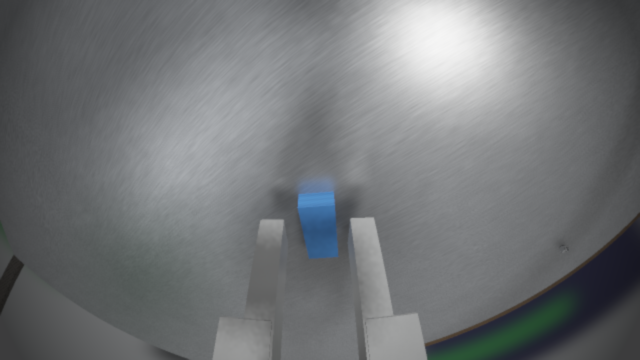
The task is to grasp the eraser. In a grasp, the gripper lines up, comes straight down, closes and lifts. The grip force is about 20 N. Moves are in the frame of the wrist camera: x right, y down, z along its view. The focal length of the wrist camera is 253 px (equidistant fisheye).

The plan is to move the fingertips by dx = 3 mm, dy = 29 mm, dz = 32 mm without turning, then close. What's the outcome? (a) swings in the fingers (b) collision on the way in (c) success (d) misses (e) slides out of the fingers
c

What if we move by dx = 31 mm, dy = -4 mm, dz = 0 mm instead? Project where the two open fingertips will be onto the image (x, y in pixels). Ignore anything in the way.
(337, 226) and (398, 223)

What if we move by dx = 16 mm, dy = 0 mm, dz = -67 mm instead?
(307, 270) and (413, 264)

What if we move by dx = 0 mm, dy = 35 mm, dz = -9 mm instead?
(285, 289) and (349, 288)
